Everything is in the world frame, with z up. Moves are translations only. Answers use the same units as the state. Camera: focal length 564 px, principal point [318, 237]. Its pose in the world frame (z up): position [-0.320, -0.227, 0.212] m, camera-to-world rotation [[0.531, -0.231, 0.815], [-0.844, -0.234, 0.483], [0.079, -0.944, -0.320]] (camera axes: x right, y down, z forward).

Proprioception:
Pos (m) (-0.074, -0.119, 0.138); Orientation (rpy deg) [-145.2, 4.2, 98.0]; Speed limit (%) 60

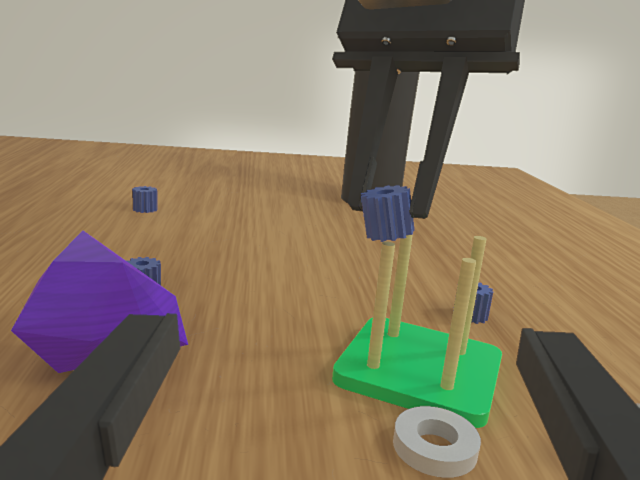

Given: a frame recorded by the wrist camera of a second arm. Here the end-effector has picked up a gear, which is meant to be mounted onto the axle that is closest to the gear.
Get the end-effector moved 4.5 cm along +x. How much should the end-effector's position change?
(0.045, 0.000, 0.000)
